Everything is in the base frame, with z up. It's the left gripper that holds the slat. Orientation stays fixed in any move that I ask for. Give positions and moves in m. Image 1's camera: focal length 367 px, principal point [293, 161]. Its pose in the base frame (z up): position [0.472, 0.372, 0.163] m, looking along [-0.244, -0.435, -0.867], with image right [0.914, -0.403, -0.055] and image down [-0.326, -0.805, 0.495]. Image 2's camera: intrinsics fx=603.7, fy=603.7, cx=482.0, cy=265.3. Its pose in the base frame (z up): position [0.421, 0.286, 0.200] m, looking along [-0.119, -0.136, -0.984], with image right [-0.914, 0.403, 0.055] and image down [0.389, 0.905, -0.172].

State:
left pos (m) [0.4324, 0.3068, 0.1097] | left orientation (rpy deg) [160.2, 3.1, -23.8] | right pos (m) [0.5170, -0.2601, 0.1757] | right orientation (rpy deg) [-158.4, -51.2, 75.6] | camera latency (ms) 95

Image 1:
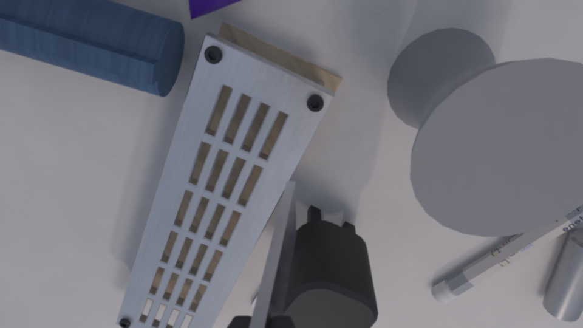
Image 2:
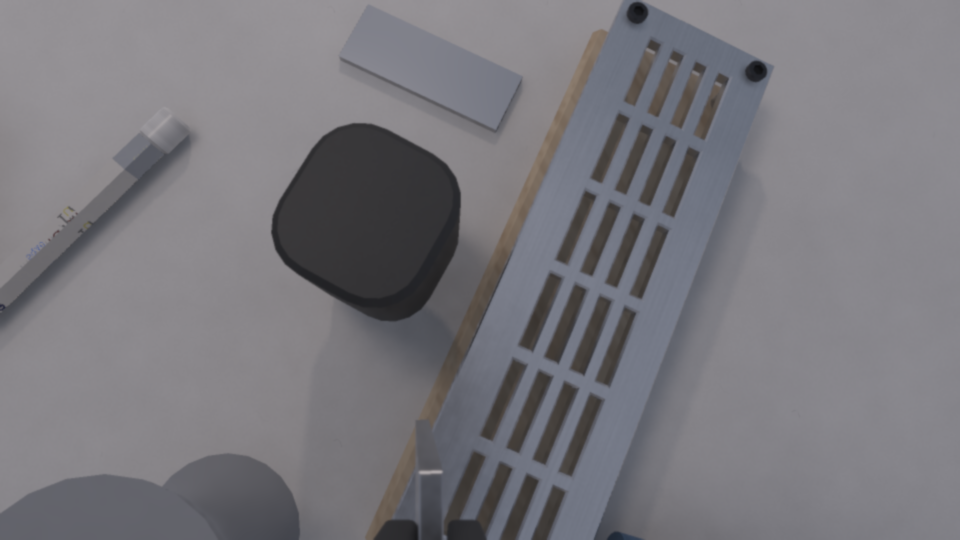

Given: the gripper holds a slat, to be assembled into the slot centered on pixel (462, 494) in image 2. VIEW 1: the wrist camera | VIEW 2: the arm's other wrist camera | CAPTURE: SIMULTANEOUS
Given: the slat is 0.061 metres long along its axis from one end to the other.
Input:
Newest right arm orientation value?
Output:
[-158.4, -51.2, 75.6]

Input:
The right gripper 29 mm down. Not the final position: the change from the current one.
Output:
[0.0000, 0.0000, -0.0290]

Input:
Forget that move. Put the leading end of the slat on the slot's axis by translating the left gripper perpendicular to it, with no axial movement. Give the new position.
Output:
[0.4265, 0.3227, 0.1086]
